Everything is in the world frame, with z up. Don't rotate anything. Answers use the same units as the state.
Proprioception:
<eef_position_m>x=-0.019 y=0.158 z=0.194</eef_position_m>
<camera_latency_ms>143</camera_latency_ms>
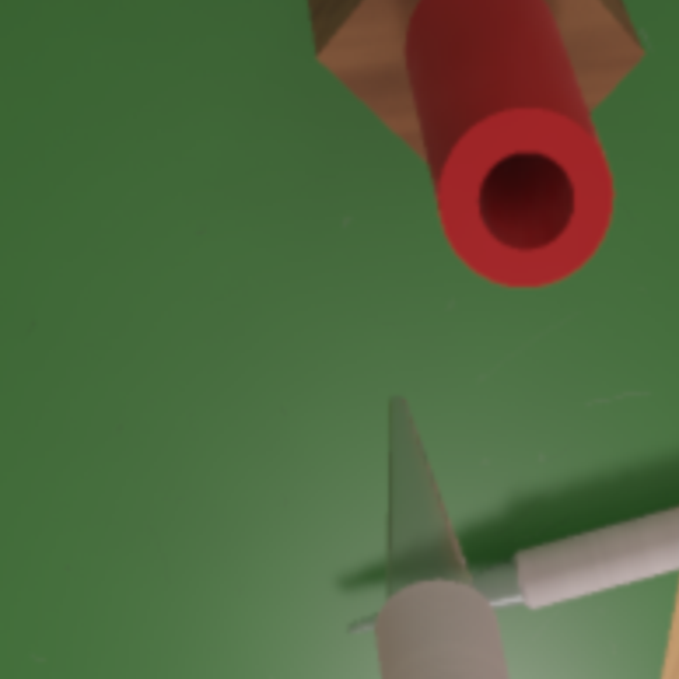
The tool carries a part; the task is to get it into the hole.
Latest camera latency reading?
143 ms
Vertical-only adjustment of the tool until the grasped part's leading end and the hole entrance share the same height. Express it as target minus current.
x=0.000 y=0.000 z=-0.044
